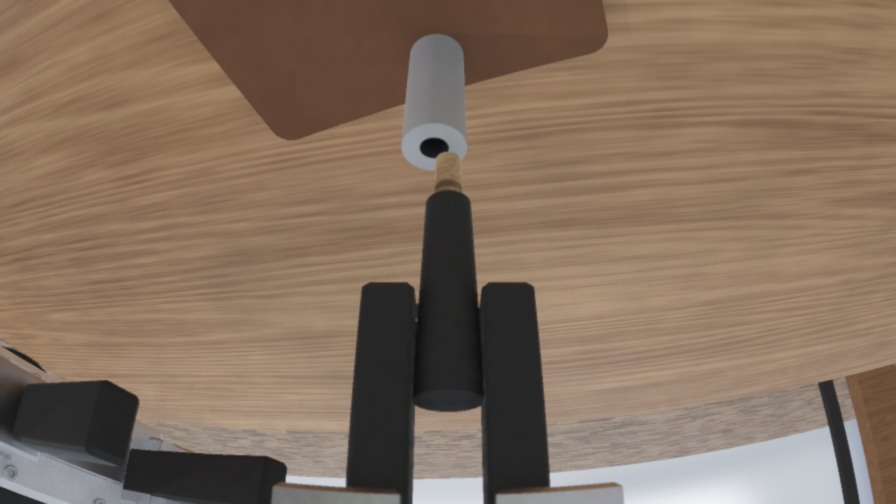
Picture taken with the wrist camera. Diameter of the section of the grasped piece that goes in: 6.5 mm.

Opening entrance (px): (434, 148)
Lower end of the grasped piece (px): (448, 160)
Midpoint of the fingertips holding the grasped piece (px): (447, 297)
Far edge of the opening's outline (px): (434, 158)
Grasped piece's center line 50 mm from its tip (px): (448, 349)
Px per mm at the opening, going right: 4.0
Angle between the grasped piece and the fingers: 0.0°
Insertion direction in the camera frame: [0.00, -0.82, 0.57]
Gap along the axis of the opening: 3.6 mm
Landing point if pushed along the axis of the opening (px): (448, 150)
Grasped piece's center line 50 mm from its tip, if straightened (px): (448, 349)
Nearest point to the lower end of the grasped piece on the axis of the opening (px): (433, 157)

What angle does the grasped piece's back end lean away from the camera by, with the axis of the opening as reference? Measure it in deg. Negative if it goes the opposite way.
0.0

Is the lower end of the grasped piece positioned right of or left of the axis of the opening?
Right

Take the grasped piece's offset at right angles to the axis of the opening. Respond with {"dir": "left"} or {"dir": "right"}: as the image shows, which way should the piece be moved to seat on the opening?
{"dir": "left"}

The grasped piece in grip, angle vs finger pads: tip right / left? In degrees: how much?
0.0°

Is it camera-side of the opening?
No.

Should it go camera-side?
Yes.
